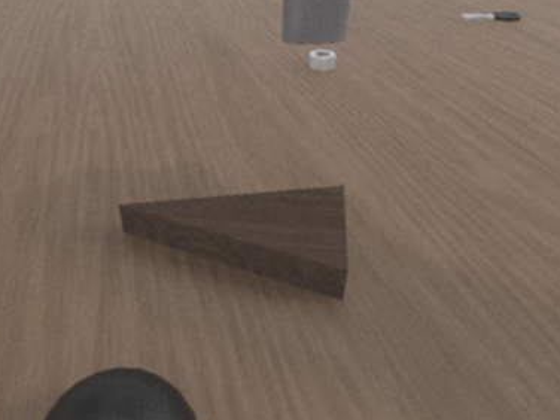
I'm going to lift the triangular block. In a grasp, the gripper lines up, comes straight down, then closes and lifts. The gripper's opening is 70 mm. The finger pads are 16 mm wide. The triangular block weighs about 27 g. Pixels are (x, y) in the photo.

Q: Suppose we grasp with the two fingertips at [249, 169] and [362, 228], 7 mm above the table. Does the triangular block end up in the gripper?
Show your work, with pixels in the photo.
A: Way in: clear.
The fingers overlap it by 9 mm from their tips.
They meet a corner or a slope.
That's too steep for friction to hold.
Answer: No
